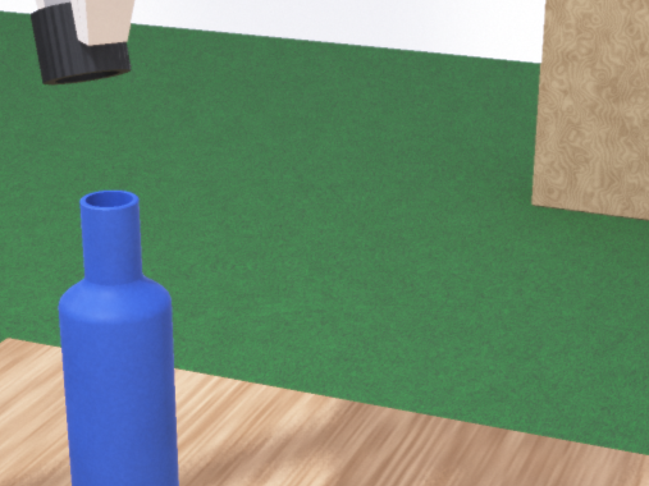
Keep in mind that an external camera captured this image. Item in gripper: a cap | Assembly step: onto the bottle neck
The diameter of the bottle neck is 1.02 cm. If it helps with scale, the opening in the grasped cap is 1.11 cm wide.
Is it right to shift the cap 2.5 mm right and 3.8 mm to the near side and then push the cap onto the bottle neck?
No. Swing the cap's top 7 degrees right and 20 degrees to the near side, pivoting on its bottom. Then make that move, and push it straight on.
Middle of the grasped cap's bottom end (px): (87,77)
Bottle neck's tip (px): (109,199)
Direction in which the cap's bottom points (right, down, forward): [0.16, 0.98, 0.07]
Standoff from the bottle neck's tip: 21.1 mm
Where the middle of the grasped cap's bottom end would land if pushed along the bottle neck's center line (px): (94,193)
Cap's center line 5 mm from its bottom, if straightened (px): (85,48)
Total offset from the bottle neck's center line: 4.5 mm
